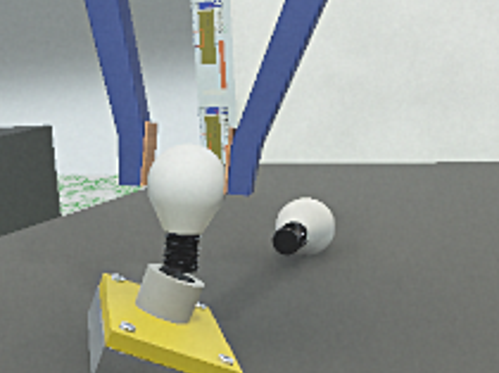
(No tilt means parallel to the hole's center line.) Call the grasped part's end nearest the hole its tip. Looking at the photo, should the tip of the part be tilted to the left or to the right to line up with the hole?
To the left.
